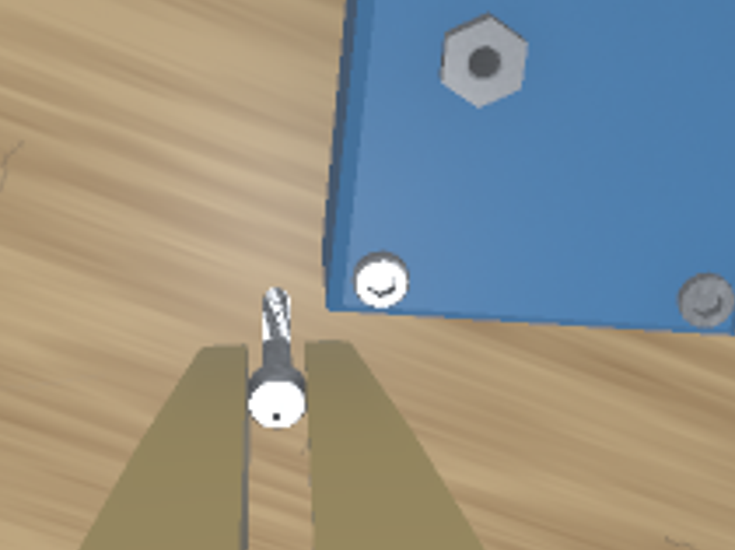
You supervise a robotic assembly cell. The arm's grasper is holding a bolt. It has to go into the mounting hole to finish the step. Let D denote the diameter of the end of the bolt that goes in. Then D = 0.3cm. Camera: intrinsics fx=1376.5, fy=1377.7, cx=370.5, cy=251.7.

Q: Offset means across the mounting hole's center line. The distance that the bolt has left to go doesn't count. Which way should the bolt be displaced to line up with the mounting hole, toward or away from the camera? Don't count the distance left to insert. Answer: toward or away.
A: toward
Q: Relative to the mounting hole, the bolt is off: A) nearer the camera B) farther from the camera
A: B
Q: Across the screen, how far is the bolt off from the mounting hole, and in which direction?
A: 26.3 mm to the left
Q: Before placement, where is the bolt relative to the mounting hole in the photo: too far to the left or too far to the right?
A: It's too far to the left.
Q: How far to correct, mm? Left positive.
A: -26.3 mm
